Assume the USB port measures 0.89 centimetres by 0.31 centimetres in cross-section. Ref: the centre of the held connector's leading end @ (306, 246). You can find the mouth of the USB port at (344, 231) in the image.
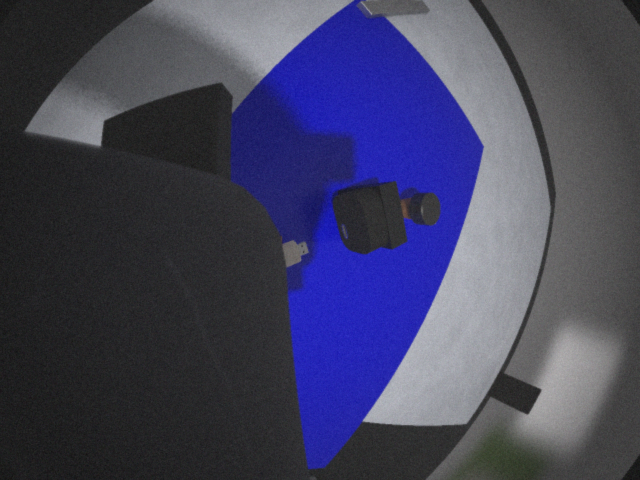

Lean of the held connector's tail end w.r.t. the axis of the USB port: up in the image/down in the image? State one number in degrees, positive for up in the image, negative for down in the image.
0
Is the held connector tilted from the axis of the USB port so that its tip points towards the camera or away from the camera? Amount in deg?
0°
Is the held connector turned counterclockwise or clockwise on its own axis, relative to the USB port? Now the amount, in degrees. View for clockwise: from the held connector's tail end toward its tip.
Unclear from this view: somewhere between 20° clockwise and 16° counterclockwise. A closer look or another angle would help.
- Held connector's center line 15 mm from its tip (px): (285, 255)
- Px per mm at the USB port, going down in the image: 1.4
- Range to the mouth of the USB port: 16.6 cm
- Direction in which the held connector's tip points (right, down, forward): [0.85, -0.34, 0.39]
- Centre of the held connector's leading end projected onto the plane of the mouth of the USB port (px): (344, 231)
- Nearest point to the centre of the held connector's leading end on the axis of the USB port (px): (306, 246)
